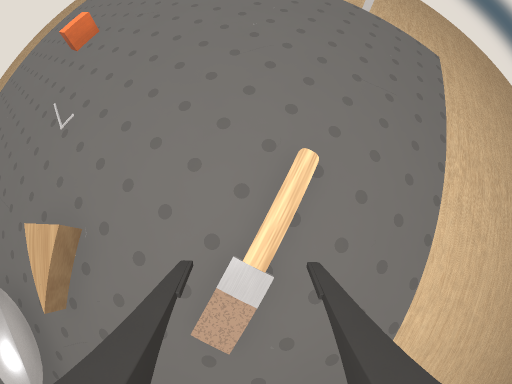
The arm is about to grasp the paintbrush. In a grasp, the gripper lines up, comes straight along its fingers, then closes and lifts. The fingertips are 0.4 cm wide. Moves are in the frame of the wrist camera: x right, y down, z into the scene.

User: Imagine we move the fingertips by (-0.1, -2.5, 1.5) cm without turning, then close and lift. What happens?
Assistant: The fingers miss it, and close on air.

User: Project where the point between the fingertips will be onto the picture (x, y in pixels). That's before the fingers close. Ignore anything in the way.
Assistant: (249, 223)

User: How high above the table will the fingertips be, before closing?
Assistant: 2.0 cm
